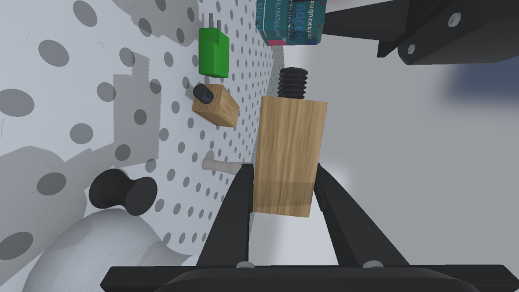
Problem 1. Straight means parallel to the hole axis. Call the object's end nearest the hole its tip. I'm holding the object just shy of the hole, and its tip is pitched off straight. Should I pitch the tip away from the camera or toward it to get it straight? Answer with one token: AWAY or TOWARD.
TOWARD

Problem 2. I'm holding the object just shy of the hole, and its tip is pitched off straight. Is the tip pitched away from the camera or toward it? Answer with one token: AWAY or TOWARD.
AWAY

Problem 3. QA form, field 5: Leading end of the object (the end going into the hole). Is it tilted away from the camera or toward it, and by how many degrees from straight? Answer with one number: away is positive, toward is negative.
1.8°

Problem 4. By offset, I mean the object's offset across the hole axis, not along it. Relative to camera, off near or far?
Near

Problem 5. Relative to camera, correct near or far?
Far

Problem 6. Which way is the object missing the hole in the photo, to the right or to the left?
It's missing it to the left.
